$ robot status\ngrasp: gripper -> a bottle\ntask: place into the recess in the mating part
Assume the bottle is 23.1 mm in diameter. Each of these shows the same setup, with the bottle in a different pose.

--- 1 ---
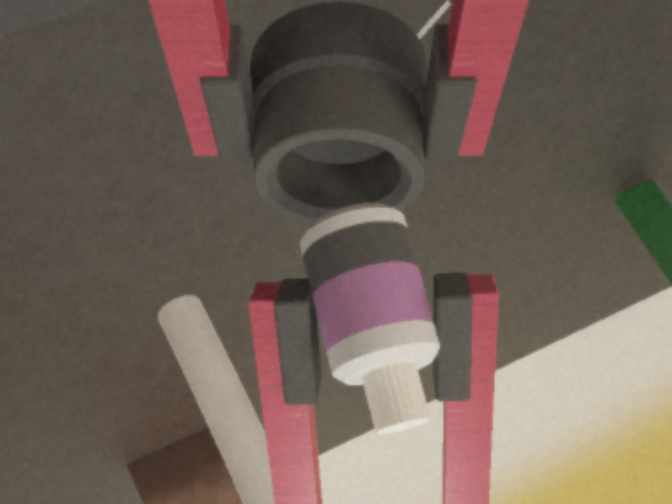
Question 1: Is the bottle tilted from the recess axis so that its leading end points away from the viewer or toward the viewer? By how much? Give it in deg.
Toward, 7°
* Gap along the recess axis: 6.2 mm

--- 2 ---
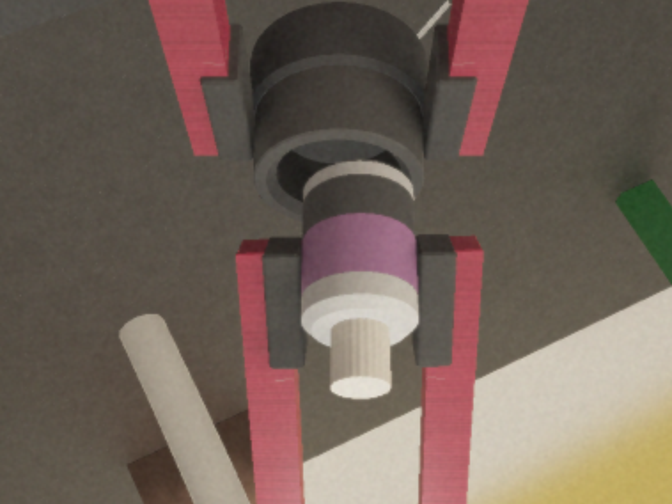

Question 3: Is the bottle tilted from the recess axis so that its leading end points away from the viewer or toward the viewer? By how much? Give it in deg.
Away, 3°
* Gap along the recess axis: 0.6 mm
